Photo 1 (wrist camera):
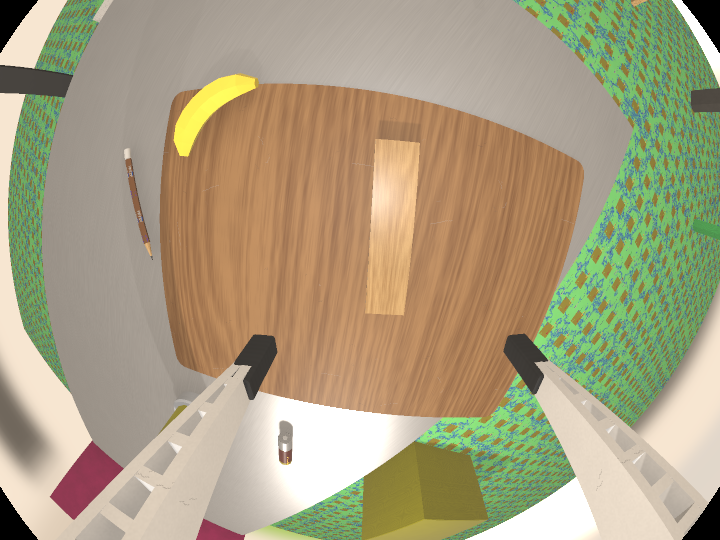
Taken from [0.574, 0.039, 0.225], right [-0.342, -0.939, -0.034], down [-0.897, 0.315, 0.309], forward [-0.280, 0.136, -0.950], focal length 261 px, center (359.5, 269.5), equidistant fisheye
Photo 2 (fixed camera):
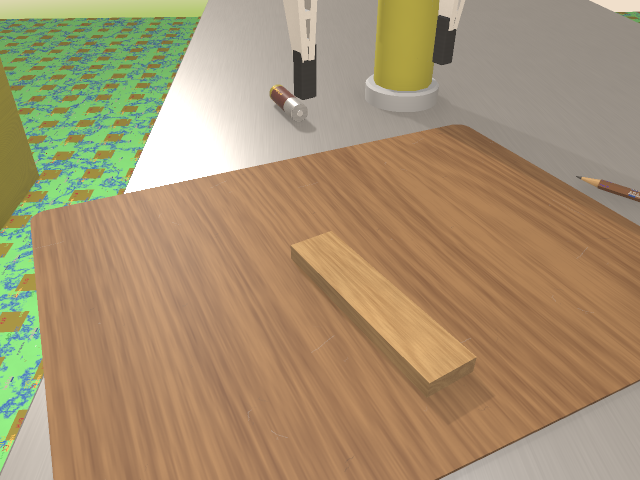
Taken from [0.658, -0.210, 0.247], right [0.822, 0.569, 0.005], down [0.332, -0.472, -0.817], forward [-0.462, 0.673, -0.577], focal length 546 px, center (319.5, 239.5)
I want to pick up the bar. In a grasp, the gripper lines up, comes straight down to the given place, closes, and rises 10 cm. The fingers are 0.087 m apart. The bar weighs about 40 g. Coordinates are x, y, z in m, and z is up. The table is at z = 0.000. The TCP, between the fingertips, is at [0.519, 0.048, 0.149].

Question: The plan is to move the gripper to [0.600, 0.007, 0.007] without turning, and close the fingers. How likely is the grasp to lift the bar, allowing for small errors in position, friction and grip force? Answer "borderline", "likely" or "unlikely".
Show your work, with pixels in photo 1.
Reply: Open fingertips: [341, 145] and [445, 149]
Their height above the table: 0.007 m
Way in: clear.
The fingers overlap it by 0.005 m from their tips.
Width at the pads: 0.035 m
Once gripped, the pads press on it head-on.
Weight: about 40 g
Center of mass: [391, 230], 0.072 m horizontally from the middle of where it's gripped
The pads can hold that.
Answer: likely

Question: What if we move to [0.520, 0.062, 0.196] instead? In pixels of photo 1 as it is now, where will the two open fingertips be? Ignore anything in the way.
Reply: [189, 443] and [524, 454]

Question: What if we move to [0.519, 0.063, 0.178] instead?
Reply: [213, 401] and [497, 410]

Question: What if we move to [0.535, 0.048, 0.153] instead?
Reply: [251, 311] and [506, 313]

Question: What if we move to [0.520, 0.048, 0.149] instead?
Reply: [275, 342] and [504, 341]

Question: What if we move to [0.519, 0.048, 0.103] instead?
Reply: [303, 296] and [467, 297]

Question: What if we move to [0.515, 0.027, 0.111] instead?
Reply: [342, 296] and [508, 296]

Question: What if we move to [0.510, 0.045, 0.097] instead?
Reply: [318, 303] and [472, 304]

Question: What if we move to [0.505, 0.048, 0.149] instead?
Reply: [293, 372] and [506, 368]
